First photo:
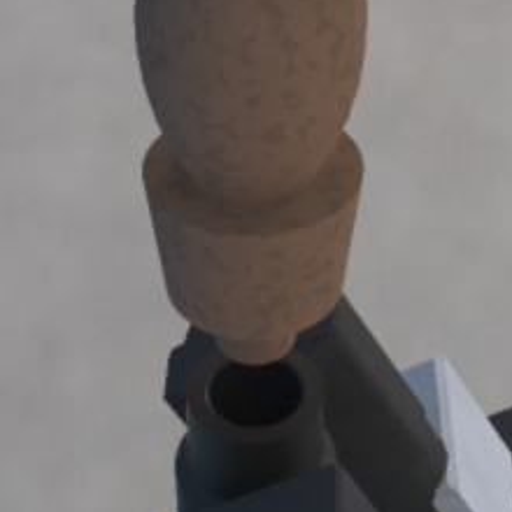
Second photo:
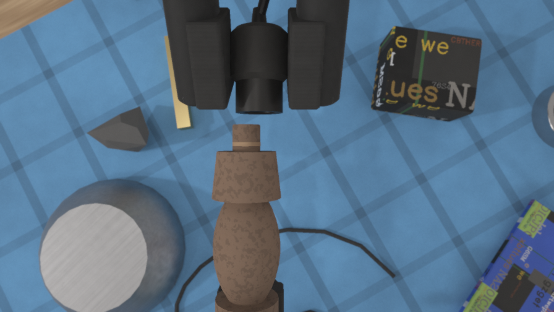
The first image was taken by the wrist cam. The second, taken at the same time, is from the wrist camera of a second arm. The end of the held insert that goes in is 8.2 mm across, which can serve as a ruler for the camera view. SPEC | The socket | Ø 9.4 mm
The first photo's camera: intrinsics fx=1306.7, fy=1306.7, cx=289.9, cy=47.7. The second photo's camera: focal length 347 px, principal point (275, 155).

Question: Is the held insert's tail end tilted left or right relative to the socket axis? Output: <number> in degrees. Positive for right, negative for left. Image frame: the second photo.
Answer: 0.0
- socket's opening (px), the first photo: (254, 389)
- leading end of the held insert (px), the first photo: (255, 336)
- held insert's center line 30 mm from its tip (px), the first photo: (252, 87)
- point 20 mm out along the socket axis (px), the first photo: (252, 233)
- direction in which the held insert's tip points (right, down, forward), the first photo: [0.00, 0.85, 0.52]
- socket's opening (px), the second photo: (259, 112)
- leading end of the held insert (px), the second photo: (246, 124)
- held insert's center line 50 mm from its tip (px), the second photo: (247, 291)
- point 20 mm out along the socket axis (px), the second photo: (259, 180)
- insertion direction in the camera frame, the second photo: [0.00, -1.00, -0.04]
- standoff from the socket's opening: 0.0035 m
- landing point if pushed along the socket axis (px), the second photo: (246, 112)
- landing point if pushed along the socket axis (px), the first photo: (255, 361)
